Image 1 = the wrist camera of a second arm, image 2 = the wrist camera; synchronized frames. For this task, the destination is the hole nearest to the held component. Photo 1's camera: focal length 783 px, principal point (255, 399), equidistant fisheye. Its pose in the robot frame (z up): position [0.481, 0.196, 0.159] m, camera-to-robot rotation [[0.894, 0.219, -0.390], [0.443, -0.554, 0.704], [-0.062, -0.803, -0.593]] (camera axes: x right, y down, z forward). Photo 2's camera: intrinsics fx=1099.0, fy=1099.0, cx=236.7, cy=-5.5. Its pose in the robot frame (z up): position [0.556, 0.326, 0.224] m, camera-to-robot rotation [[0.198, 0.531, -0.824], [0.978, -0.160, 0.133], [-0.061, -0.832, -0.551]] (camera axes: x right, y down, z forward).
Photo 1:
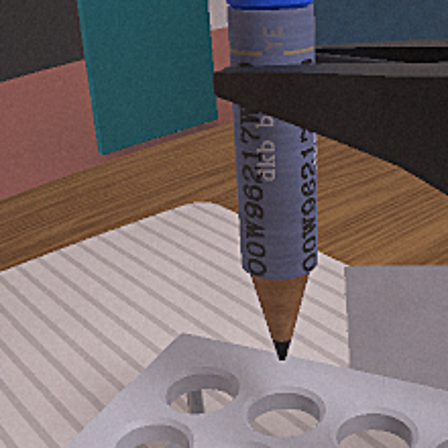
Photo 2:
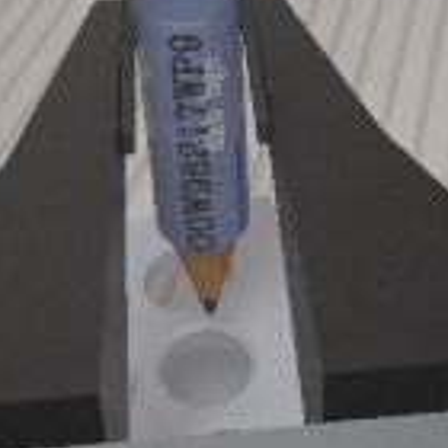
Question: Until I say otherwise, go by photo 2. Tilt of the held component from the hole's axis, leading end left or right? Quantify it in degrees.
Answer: 1° left
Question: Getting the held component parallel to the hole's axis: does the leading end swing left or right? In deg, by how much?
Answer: 1° right
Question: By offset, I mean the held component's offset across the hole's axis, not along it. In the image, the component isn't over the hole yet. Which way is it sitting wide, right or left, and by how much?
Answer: Right, 2.3 mm
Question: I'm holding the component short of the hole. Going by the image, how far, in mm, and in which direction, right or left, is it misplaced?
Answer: 2.3 mm, right
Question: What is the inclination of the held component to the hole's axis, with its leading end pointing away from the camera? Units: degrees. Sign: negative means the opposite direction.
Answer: 1
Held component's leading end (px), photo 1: (282, 358)
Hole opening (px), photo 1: (283, 410)
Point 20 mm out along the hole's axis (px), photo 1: (280, 343)
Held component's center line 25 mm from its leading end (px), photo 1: (279, 267)
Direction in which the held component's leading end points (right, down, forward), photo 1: [0.04, 0.81, 0.58]
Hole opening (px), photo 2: (205, 362)
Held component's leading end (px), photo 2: (210, 311)
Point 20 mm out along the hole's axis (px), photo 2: (197, 295)
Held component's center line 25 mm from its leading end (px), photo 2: (203, 220)
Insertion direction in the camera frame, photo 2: [0.06, 0.83, 0.55]
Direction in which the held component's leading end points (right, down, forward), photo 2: [0.04, 0.83, 0.56]
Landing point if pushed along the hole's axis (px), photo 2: (215, 357)
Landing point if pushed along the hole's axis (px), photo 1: (284, 404)
